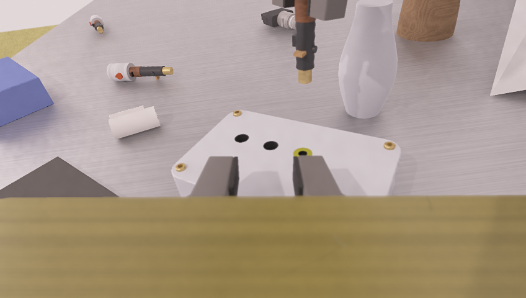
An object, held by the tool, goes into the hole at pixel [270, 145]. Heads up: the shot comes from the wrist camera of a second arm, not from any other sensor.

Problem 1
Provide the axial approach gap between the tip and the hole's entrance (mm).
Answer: 23.0 mm
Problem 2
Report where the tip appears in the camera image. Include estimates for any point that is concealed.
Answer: (304,80)
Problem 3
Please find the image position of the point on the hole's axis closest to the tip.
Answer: (266,103)
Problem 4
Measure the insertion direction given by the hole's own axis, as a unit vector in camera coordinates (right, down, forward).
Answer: [0.10, 0.78, 0.62]
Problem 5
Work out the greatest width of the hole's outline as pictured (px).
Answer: 15 px
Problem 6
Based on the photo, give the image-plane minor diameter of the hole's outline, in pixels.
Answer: 9 px
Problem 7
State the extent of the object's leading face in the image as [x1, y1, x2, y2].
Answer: [298, 77, 311, 84]
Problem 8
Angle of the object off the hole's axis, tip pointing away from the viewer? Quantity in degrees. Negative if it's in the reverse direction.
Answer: 0
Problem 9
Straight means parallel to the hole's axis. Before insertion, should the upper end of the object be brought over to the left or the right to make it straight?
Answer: left
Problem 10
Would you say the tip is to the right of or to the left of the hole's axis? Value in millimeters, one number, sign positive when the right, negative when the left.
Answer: 18.0
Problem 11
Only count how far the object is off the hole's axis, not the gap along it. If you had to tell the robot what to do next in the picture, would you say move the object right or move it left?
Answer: I'd say move it left.
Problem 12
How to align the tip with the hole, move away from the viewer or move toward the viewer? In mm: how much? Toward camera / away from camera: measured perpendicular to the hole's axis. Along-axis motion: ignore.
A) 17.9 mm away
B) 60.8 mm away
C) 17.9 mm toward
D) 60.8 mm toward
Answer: C
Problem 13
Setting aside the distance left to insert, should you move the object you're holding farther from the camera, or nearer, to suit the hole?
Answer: Nearer
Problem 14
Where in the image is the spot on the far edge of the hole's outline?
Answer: (270,140)
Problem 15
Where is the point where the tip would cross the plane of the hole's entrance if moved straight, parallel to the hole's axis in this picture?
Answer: (305,121)
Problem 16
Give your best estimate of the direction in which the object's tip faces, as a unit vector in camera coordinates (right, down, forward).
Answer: [0.08, 0.78, 0.63]
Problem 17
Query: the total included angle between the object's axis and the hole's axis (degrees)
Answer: 2 degrees
